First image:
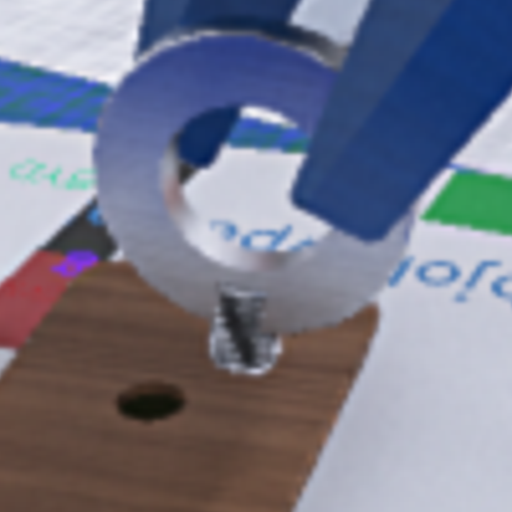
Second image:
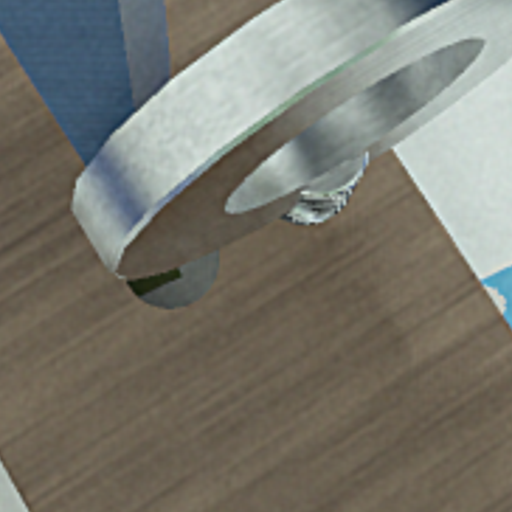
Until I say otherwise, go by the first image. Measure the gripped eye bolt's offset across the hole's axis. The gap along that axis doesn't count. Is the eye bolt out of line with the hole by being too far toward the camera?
Yes
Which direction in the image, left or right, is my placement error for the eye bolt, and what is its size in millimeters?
Right, 11.1 mm
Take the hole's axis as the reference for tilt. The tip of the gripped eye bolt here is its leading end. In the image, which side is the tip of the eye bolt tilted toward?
Left
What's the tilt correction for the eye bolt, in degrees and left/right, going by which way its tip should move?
5° right
